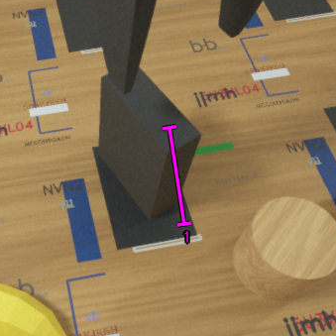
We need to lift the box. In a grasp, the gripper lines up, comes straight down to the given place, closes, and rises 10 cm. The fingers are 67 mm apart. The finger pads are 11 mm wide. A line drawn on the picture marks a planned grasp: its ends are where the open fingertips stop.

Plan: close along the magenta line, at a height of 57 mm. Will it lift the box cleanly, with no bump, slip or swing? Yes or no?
No
